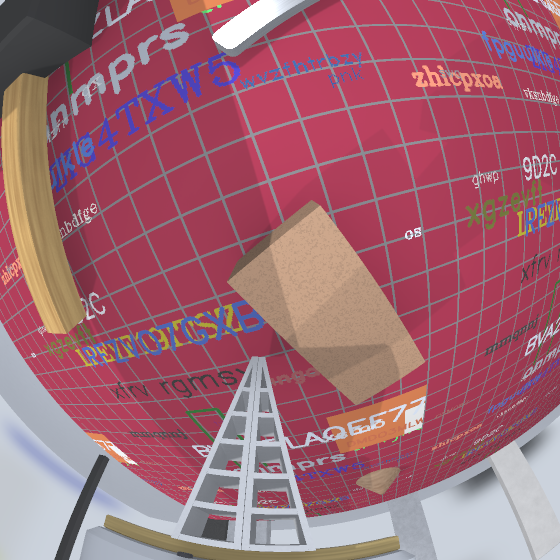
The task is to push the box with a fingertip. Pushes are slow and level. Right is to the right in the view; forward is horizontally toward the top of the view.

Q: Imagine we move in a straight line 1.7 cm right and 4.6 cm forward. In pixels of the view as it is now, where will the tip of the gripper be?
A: (293, 286)

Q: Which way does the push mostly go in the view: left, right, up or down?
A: up

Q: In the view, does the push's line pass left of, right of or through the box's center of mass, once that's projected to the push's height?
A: Left of it

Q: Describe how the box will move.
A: It slides, and turns clockwise by about 25° (seen from above).

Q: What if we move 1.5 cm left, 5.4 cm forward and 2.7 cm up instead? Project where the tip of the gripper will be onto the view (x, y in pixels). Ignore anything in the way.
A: (200, 297)
